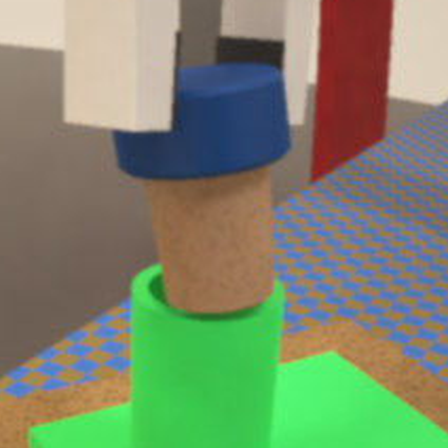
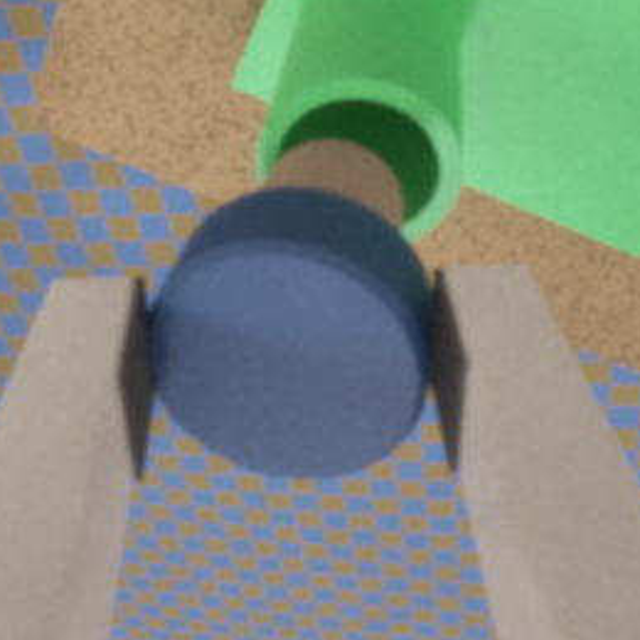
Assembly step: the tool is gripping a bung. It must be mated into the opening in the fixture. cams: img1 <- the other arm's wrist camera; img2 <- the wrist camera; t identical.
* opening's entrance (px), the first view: (208, 287)
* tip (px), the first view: (220, 292)
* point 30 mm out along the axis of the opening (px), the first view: (214, 117)
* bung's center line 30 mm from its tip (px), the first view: (199, 115)
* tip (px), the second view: (332, 205)
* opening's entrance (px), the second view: (357, 169)
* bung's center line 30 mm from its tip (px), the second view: (291, 337)
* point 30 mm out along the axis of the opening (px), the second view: (332, 333)
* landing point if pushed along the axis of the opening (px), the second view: (333, 198)
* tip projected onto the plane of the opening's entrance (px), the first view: (220, 300)
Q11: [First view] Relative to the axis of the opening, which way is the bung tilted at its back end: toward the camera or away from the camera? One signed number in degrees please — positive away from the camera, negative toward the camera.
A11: 4
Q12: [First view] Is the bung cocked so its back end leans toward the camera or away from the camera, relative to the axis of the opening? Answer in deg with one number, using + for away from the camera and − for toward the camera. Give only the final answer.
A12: 4
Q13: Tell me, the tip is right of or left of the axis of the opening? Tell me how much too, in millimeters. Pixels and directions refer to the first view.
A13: right, 2.1 mm
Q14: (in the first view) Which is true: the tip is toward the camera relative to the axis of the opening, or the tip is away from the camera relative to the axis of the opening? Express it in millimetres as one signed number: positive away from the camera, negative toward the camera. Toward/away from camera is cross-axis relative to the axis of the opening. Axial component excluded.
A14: -5.1
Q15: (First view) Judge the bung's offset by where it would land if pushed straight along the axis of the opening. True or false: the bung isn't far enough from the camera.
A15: True
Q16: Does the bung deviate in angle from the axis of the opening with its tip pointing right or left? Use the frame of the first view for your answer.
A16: right
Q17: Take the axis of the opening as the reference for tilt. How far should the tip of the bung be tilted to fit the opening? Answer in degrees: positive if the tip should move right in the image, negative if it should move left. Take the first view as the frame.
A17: -9°
